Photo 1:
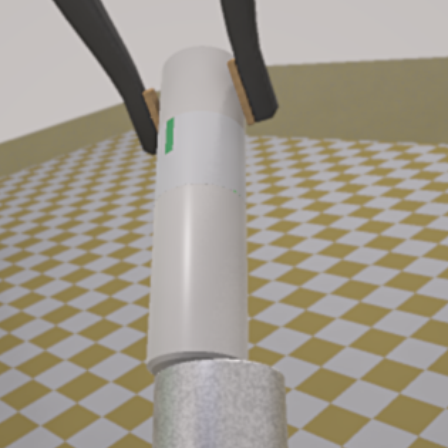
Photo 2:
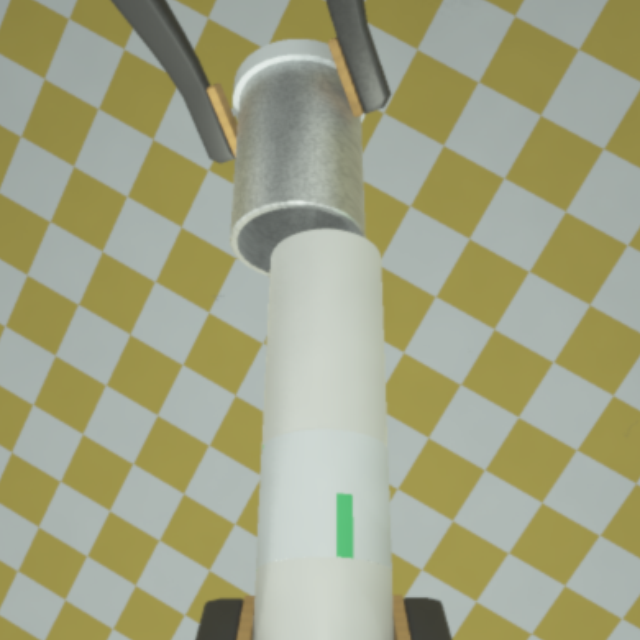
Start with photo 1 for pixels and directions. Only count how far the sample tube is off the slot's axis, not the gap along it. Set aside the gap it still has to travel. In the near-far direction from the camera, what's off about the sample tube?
It's too far from the camera.
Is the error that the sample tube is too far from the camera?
Yes
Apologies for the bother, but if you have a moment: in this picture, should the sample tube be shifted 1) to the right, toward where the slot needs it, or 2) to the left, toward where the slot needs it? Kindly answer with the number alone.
1
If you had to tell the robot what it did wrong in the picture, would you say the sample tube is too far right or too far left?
I'd say it's too far left.
